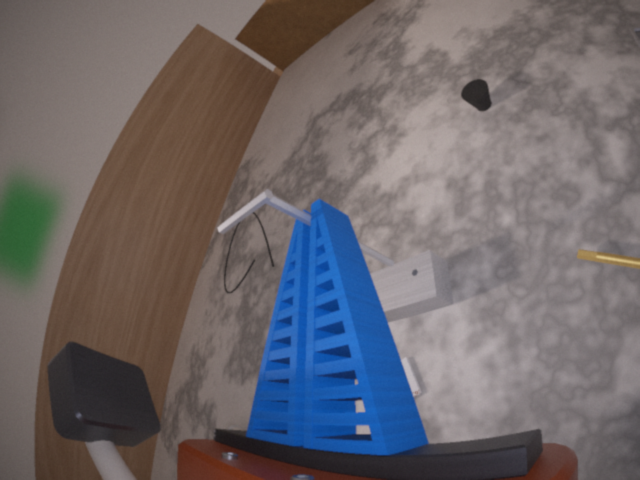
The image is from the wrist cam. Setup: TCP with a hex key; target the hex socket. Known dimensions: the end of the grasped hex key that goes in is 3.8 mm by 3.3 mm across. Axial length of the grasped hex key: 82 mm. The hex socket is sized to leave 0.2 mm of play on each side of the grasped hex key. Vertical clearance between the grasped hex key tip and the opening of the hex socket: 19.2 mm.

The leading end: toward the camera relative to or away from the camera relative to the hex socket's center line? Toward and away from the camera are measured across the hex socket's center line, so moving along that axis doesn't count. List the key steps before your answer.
Leading end at x=391, y=263, hex socket at x=414, y=272
Gap along the axis ≈ 19.2 mm
Pushed straight in, it lands at x=411, y=273
Its miss has a component of 2.2 px away from the camera
Scale that way ≈ 1.42 px/mm
Offset = 2.2 / 1.42 = 1.5 mm
Final answer: away

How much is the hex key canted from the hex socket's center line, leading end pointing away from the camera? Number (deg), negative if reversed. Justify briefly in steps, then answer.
If it were straight, the hex key would be seen about 42° from end-on
It's seen about 35° from end-on
Its rear end leans 42 - 35 = 7° toward the camera, so its leading end points away from the camera
Final answer: 7

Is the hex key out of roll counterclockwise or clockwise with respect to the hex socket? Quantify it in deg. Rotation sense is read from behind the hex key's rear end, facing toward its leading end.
Can't tell exactly from this view: somewhere between 6° clockwise and 37° counterclockwise. A closer look or another angle would help.
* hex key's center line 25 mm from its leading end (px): x=363, y=248
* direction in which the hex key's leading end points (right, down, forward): [0.67, 0.35, 0.65]
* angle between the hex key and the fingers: 85°
